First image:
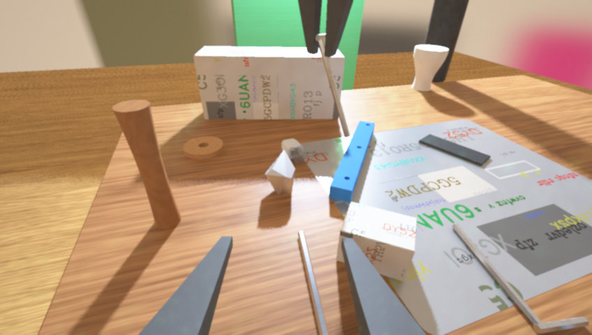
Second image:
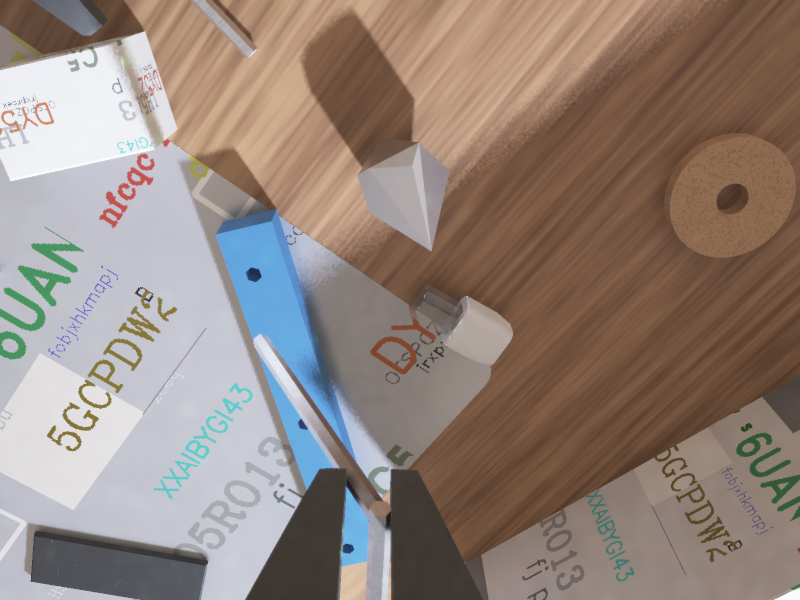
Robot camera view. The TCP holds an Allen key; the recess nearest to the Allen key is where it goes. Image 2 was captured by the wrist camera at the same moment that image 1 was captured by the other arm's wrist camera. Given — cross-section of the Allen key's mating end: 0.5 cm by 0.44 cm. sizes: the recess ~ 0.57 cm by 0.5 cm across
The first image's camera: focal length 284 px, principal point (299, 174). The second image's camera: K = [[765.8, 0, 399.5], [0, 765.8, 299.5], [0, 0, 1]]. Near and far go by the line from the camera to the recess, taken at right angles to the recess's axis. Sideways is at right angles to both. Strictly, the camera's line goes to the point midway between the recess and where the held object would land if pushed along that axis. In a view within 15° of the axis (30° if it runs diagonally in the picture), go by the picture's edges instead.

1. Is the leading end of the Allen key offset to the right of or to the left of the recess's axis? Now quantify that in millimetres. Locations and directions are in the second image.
right, 8.9 mm

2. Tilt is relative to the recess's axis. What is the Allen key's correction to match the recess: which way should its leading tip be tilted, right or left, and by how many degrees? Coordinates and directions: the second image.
Right, 26 degrees

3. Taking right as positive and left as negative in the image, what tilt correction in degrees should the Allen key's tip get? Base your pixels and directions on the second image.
26°

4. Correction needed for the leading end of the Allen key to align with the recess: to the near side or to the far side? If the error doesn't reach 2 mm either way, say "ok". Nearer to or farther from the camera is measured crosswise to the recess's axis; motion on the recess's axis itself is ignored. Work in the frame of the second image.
near side

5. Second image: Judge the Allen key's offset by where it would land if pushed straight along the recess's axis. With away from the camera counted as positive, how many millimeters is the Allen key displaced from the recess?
3.0 mm

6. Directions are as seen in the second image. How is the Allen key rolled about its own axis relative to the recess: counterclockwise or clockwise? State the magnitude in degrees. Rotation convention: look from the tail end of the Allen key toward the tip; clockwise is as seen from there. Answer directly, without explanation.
clockwise, 15 deg

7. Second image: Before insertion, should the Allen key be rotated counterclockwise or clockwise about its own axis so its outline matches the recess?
counterclockwise
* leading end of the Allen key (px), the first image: (347, 136)
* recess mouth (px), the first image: (347, 178)
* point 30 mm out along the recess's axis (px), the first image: (351, 149)
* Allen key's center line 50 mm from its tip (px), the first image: (330, 78)
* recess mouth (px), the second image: (253, 274)
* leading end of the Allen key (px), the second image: (260, 340)
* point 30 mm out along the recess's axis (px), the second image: (238, 312)
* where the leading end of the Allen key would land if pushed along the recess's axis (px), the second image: (275, 290)
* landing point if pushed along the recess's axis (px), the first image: (342, 172)
